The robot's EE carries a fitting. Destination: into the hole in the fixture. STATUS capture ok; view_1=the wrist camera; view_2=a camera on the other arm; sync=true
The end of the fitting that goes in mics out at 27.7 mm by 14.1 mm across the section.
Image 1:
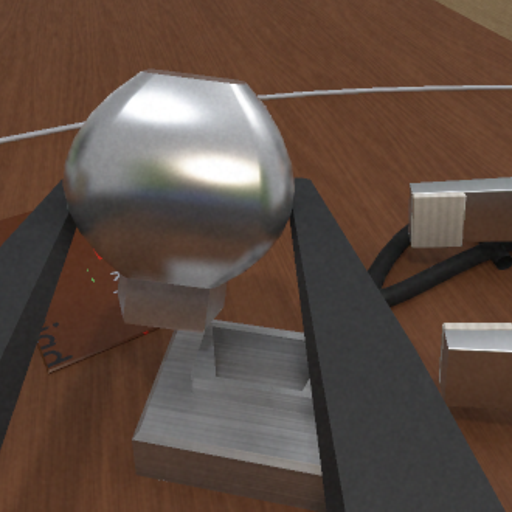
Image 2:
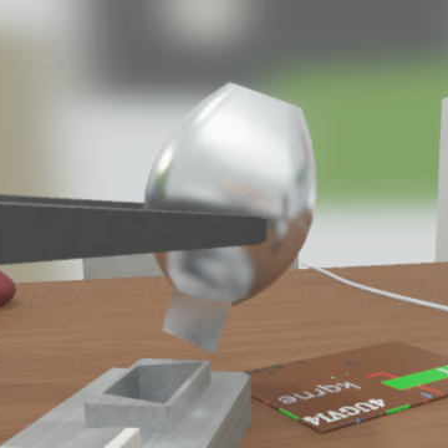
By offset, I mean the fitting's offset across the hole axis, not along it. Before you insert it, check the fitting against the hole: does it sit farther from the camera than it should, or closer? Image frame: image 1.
Farther
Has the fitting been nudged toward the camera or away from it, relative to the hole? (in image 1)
Away from it
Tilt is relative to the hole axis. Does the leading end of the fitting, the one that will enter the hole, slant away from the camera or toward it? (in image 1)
toward
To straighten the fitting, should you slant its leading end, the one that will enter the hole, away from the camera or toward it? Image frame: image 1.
away
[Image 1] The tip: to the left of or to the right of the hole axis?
Left
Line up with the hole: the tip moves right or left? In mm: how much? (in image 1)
Right, 23.4 mm
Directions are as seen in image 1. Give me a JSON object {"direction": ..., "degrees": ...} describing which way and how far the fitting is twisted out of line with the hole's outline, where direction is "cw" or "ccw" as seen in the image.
{"direction": "ccw", "degrees": 10}
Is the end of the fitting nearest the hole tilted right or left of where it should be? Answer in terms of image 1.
left
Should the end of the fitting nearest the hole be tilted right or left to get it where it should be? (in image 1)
right
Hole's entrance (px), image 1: (263, 358)
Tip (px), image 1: (166, 315)
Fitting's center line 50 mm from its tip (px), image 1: (190, 116)
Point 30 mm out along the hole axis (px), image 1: (266, 260)
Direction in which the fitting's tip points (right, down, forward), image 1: [-0.13, 0.98, 0.16]
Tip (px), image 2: (194, 326)
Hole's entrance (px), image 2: (153, 379)
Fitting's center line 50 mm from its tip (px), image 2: (253, 137)
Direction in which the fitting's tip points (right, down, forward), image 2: [-0.32, 0.90, 0.30]
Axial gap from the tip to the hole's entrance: 6.6 mm
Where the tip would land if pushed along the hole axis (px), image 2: (195, 350)
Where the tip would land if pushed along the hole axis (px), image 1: (168, 335)
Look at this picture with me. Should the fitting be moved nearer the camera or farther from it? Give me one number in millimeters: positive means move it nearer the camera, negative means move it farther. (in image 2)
+22.7 mm
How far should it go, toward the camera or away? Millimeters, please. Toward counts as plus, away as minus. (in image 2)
+22.7 mm
